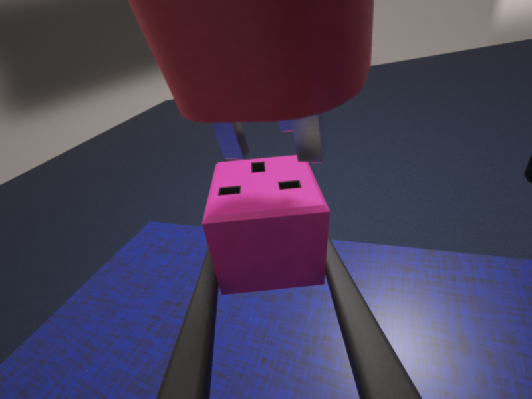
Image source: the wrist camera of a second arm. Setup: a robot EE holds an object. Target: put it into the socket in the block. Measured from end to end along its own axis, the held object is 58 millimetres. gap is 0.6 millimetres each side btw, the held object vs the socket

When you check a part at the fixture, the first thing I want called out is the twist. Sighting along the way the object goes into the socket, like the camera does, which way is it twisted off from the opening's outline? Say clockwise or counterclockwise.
clockwise
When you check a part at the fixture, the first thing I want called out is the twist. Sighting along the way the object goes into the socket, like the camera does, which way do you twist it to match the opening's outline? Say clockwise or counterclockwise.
counterclockwise
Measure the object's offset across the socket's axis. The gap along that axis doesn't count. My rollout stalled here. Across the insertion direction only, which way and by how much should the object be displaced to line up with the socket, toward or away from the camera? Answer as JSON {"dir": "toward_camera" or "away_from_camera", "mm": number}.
{"dir": "away_from_camera", "mm": 17.3}
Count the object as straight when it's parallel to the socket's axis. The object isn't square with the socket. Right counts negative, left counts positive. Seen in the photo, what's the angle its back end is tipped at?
8°
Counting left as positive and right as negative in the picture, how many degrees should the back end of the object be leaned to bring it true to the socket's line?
-8°
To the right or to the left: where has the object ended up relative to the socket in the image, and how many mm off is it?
To the right, 9.3 mm
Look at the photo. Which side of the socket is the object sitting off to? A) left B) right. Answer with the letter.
B
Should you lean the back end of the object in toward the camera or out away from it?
away
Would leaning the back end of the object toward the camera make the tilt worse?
Yes
